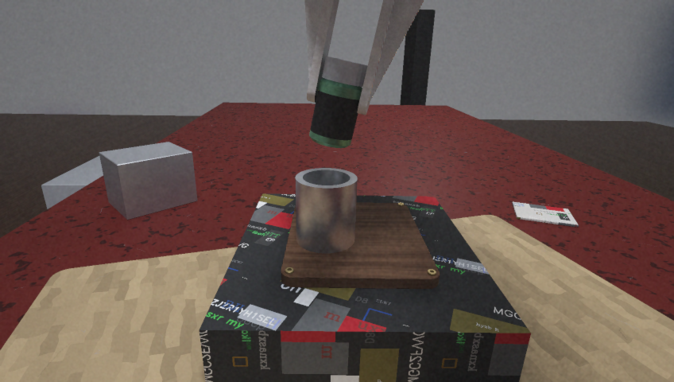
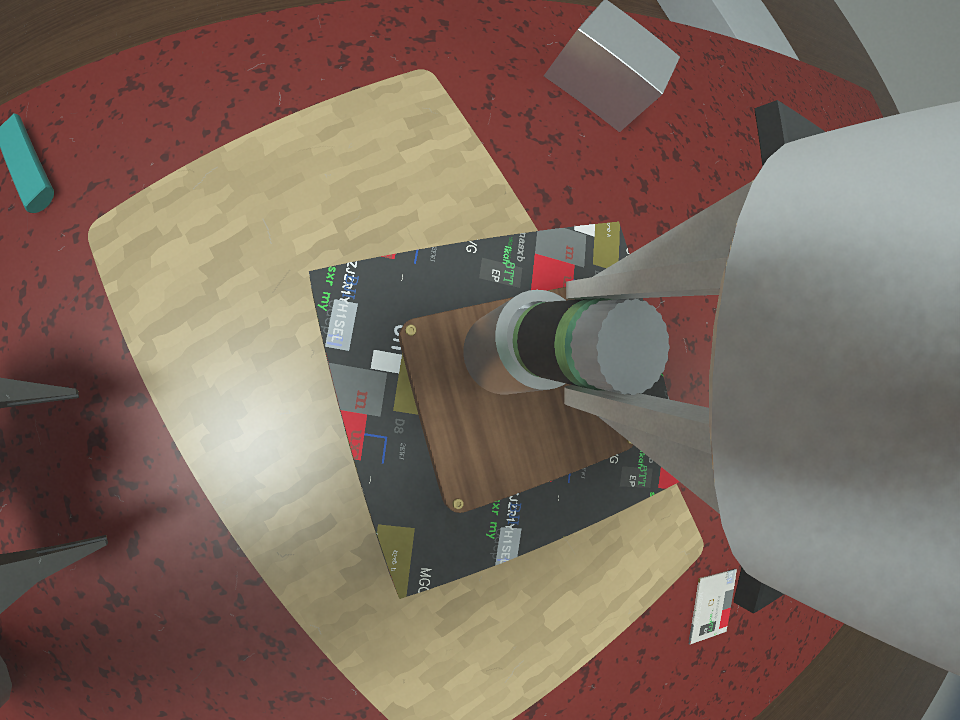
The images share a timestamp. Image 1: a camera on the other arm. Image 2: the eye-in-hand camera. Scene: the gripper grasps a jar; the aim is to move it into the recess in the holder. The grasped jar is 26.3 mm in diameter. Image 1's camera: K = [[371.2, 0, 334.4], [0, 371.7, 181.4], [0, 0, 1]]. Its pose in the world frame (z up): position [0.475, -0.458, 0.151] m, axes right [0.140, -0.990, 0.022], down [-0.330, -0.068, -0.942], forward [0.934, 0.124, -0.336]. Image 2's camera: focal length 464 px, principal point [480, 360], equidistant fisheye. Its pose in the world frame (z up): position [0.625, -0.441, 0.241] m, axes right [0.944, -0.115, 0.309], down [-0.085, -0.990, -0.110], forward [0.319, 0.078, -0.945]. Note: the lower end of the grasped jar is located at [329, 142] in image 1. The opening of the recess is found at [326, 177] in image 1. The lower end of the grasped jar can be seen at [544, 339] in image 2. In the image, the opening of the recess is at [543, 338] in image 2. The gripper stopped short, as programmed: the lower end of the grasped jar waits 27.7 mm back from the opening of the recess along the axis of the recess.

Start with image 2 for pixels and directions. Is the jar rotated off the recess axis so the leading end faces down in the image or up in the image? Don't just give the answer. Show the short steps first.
Leading end at [544, 339]
30 mm back along its center line: [593, 343]
If it were straight, that would be at [588, 324]
The difference has a component of 19.7 px down in the image
At about 3.41 px/mm, that's 19.7 / 3.41 = 5.8 mm
Its back end leans asin(5.8 / 30) = 11° that way, so its leading end points up in the image
Answer: Up

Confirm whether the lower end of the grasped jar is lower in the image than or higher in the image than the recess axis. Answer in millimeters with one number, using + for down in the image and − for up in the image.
0.4

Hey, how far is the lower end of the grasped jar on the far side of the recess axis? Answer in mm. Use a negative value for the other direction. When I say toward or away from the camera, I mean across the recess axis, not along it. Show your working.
Image 2: leading end at [544, 339], recess at [543, 338]
Image 1: leading end at [329, 142], recess at [326, 177]
Let g be the gap along the axis, d the offset away from image 2's camera, and s the offset downward in image 2
s ≈ 0.4 mm
In image 2 it looks 0.3 mm out along the axis: 0.46 g + 0.89 d = 0.3
In image 1 it looks 21.6 mm out along the axis: 0.95 g + 0.32 d + 0.02 s = 21.6
Solving: g = 27.4 mm, d = -13.8 mm
Answer: -13.8
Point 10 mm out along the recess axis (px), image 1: [326, 163]
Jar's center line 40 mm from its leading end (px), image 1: [343, 77]
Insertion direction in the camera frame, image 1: [-0.02, 0.94, 0.34]
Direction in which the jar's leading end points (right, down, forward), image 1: [-0.21, 0.92, 0.32]
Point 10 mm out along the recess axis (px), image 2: [553, 335]
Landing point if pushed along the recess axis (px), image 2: [514, 350]
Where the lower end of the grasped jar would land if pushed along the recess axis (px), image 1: [328, 184]

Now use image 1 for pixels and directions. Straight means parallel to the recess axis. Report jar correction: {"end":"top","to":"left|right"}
{"end":"top","to":"left"}

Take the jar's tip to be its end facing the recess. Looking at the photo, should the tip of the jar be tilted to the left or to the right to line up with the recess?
To the right.
